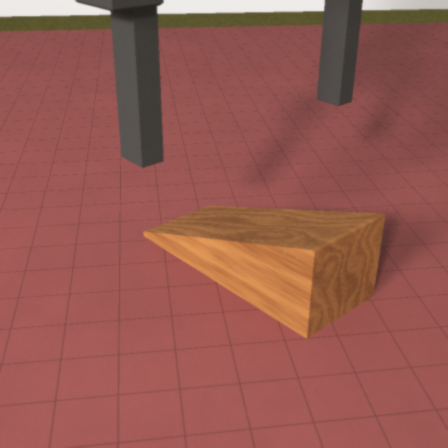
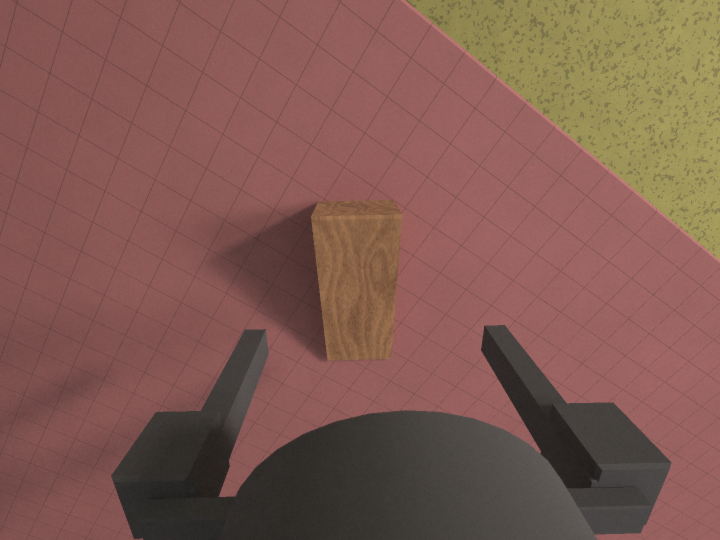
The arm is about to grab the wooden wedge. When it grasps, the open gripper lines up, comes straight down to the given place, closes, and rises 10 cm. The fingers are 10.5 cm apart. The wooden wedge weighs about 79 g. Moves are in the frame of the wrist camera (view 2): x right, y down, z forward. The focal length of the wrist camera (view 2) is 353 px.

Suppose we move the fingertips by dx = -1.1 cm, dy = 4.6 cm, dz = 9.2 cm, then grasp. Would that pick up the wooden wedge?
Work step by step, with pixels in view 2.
Open fingertips: (284, 378) and (425, 375)
Their height above the table: 0.7 cm
Way in: clear.
Between the pads: nothing. They close 1.7 cm to the side of it.
Answer: No

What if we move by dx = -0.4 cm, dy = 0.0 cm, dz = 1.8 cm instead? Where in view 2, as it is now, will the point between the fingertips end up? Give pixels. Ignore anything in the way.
(366, 333)

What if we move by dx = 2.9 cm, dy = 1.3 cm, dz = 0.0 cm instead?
(434, 365)

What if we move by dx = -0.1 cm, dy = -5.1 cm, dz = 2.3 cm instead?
(372, 239)

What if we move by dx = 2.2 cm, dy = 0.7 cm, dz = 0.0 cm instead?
(420, 354)

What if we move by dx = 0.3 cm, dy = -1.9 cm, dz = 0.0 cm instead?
(382, 300)

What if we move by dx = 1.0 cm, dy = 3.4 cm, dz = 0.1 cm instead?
(396, 408)

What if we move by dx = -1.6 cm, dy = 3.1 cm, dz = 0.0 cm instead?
(342, 402)

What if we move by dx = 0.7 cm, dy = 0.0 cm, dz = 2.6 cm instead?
(386, 330)
